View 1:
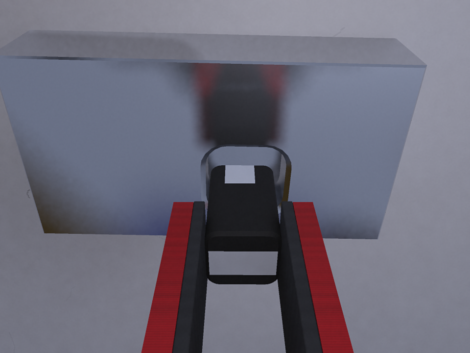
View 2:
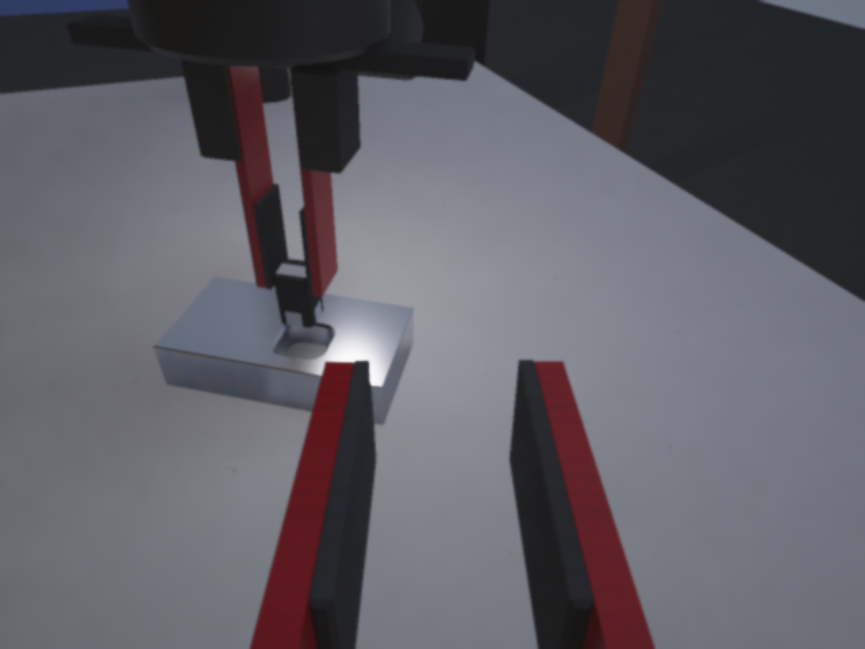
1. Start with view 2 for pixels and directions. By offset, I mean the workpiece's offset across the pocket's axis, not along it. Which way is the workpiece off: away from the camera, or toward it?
away
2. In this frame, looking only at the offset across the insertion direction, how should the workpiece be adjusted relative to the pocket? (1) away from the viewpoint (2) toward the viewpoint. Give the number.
2
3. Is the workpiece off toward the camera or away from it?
away
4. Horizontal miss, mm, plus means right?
0.9 mm
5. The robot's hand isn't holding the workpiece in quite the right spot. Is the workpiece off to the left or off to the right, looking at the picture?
It's off to the right.
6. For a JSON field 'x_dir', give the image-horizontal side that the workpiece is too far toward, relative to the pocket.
right
